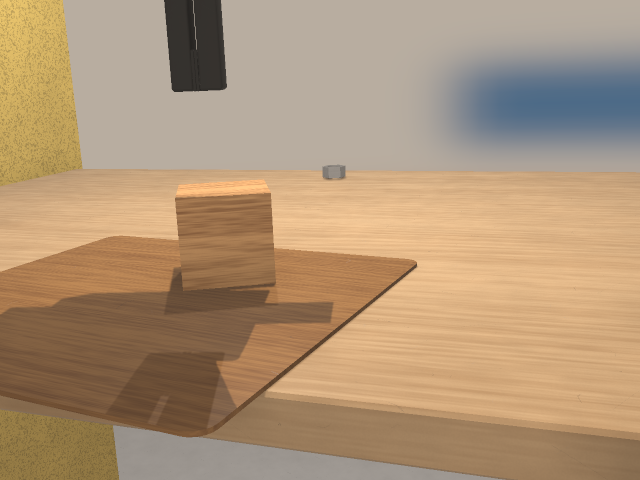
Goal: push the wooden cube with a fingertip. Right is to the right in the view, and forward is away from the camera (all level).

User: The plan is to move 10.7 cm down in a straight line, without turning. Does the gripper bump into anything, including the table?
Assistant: Yes.
